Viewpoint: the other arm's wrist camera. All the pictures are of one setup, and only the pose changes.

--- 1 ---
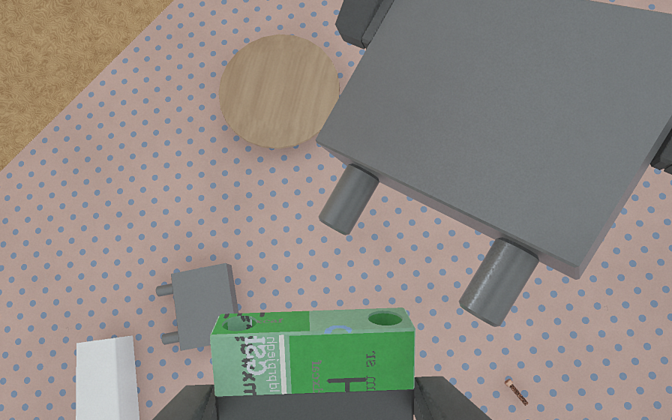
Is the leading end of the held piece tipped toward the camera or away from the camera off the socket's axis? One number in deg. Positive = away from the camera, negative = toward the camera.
-12
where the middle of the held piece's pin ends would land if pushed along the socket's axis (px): (396, 349)
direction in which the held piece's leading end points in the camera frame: [-0.49, 0.87, 0.05]
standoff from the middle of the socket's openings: 16.4 mm

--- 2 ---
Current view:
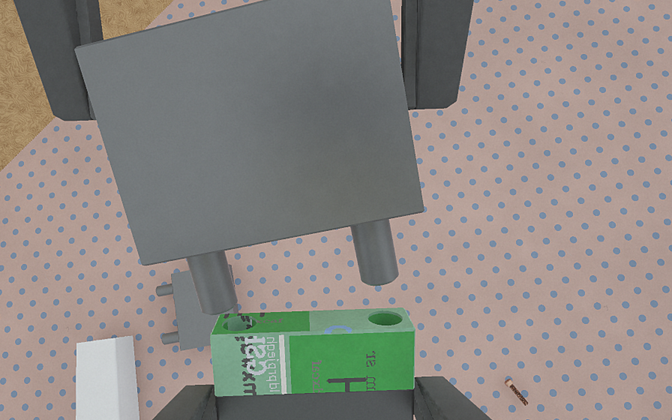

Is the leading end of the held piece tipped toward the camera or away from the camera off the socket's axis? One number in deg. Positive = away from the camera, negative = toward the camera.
0
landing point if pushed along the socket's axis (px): (300, 341)
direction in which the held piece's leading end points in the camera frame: [0.21, 0.95, 0.22]
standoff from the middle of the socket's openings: 10.1 mm

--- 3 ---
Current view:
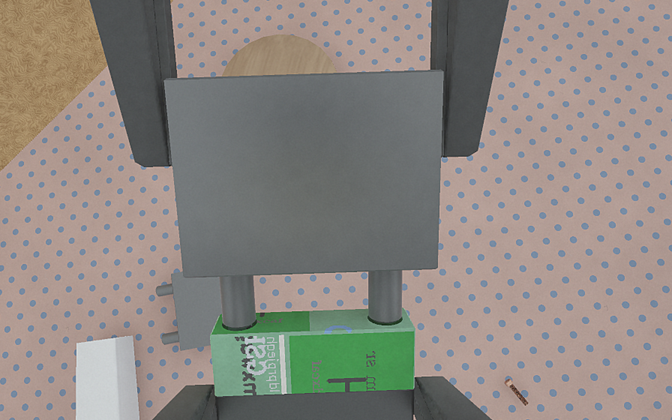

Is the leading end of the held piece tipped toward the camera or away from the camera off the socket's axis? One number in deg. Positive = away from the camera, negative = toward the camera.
0
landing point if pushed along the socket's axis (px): (312, 320)
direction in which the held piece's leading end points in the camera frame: [0.03, 0.98, 0.22]
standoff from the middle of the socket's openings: 0.2 mm

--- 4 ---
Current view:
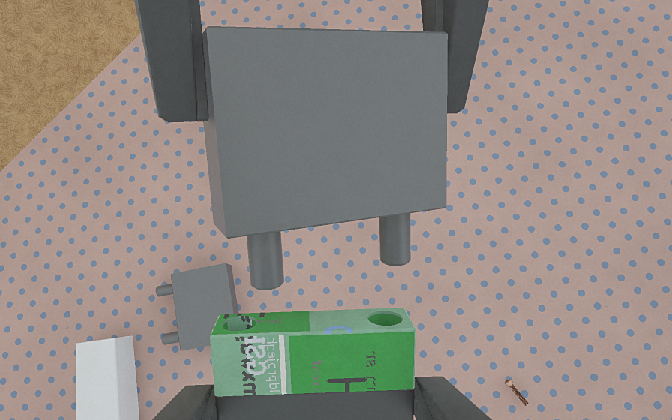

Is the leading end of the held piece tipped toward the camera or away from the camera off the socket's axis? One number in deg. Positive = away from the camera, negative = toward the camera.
-1
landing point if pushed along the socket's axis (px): (335, 308)
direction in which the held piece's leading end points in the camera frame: [0.05, 0.98, 0.20]
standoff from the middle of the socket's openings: 8.7 mm

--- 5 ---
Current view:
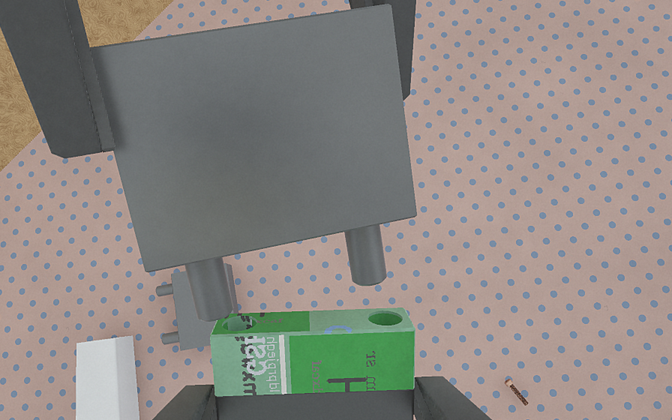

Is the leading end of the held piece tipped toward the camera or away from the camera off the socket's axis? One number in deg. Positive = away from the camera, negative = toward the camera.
0
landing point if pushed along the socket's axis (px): (296, 333)
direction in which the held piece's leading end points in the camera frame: [0.17, 0.96, 0.21]
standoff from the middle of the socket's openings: 8.0 mm

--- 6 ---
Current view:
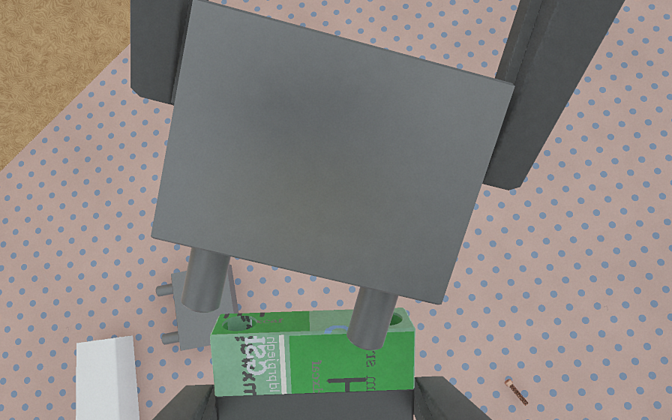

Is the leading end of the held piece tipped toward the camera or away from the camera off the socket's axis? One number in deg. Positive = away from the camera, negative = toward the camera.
1
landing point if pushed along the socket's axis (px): (284, 349)
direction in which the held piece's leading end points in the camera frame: [-0.24, 0.95, 0.21]
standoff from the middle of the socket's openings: 5.4 mm

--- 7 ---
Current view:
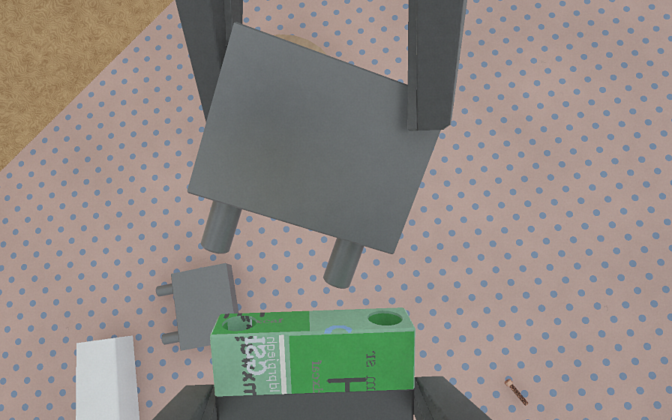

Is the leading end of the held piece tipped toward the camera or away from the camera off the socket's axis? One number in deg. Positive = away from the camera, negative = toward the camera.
0
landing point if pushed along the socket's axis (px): (277, 293)
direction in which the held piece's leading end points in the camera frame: [-0.31, 0.93, 0.19]
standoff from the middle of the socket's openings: 7.2 mm

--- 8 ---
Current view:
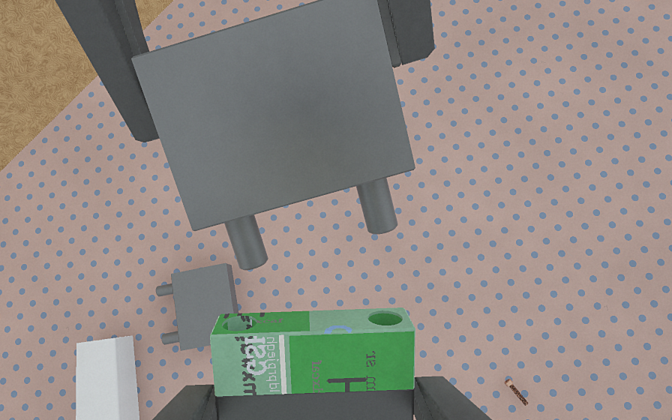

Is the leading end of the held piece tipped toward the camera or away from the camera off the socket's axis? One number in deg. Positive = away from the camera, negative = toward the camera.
1
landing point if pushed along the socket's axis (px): (320, 299)
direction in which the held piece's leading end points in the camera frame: [0.27, 0.94, 0.22]
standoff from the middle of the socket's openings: 13.3 mm
